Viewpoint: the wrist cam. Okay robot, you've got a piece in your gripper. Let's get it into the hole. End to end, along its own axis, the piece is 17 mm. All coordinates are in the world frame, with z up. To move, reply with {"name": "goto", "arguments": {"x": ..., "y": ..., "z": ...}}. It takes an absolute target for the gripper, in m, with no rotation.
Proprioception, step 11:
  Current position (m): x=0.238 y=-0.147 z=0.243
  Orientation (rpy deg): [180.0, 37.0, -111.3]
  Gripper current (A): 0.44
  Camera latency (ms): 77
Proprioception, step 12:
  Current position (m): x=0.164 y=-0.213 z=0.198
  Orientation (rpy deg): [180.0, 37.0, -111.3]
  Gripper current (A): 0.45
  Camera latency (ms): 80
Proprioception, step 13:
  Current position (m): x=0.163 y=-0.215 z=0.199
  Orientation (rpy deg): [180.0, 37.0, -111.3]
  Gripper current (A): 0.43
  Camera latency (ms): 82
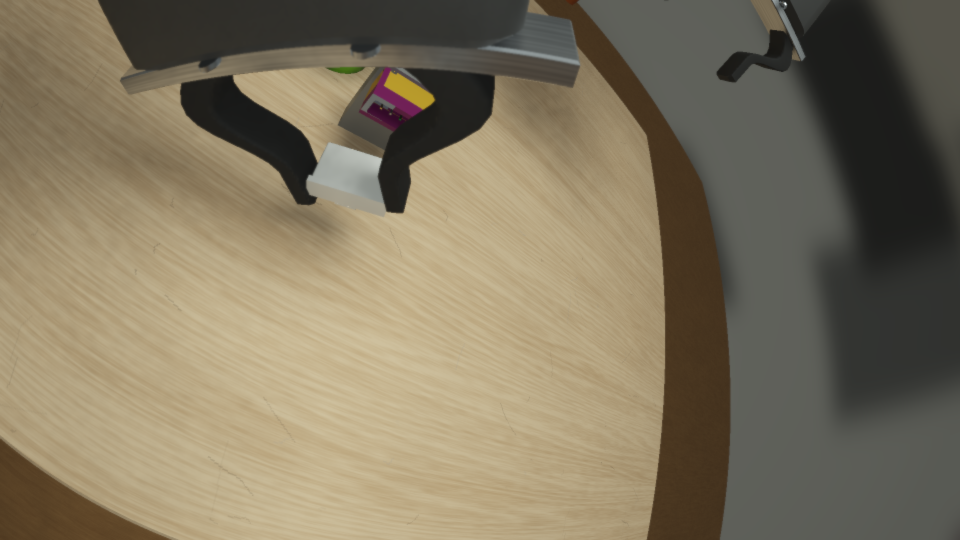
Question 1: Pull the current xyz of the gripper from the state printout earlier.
x=0.163 y=-0.215 z=0.199
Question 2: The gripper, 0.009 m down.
{"name": "goto", "arguments": {"x": 0.163, "y": -0.215, "z": 0.190}}
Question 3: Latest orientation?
[180.0, 37.0, -111.3]
